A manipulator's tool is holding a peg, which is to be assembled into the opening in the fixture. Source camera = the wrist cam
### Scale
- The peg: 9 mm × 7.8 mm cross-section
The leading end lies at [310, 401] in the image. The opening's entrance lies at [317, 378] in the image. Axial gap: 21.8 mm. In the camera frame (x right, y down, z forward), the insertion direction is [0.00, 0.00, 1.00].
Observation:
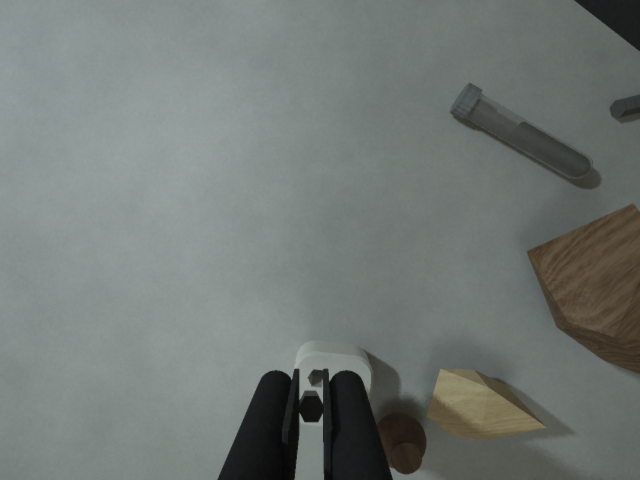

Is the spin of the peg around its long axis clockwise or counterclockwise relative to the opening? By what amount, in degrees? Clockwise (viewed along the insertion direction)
counterclockwise, 6°
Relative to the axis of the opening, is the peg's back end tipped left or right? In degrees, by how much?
right, 2°
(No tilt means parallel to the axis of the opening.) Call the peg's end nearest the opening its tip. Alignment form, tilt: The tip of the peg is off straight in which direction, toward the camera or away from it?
The tip is off straight by 21° away from the camera.
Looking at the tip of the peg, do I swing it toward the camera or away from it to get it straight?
Toward
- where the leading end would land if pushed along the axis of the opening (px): [311, 378]
